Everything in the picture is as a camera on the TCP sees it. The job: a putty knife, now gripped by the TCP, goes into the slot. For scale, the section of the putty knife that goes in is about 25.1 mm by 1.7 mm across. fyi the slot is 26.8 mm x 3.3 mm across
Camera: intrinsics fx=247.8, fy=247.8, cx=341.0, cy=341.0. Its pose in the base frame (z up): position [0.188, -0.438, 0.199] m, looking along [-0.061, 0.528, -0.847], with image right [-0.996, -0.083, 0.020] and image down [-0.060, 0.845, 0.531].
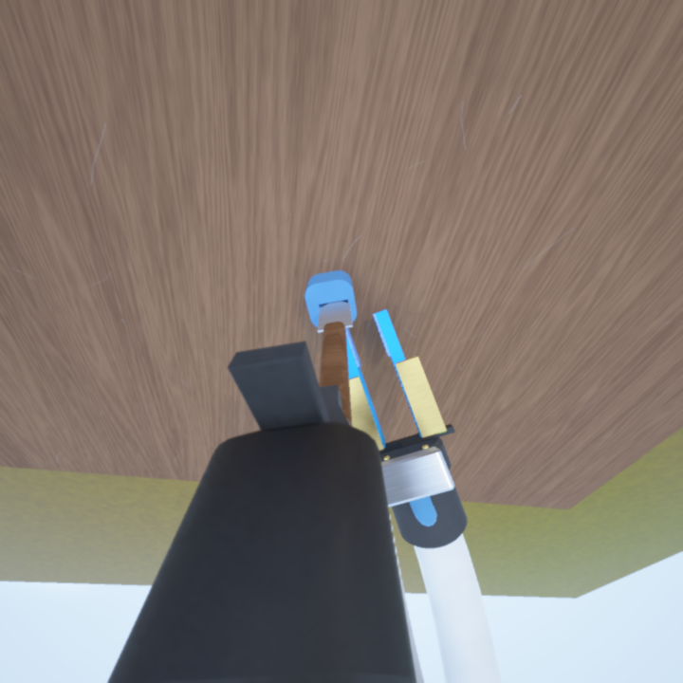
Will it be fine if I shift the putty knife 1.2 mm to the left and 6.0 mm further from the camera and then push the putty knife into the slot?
No. Swing the putty knife's tail end 3° nearer to the camera, pivoting on its tip. Then make that move, and slide it straight in.
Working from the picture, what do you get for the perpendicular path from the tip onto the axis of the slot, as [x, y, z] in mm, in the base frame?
[0.9, 6.1, 0.0]
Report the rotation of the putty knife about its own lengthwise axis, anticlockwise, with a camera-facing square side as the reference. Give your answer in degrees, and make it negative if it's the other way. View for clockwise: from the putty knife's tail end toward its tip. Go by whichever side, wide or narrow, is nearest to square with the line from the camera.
11
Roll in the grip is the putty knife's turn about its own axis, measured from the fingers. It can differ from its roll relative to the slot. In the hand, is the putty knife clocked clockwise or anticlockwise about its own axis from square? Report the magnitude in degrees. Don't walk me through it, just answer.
0°
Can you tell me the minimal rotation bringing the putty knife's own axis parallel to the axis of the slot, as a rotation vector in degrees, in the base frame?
[3, 0, 0]
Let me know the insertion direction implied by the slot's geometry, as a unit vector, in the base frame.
[0.00, 0.00, -1.00]
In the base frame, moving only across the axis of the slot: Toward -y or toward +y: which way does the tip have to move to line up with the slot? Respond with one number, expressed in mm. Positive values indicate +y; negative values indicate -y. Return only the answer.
6.1
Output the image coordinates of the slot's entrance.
(333, 303)
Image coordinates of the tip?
(335, 302)
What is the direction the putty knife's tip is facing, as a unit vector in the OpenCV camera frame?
[-0.02, -0.58, 0.81]
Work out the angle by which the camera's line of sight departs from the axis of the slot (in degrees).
23°
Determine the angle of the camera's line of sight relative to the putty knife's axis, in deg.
27°
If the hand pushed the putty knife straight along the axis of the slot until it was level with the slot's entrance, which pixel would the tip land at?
(335, 297)
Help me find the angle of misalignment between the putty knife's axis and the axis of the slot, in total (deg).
3°
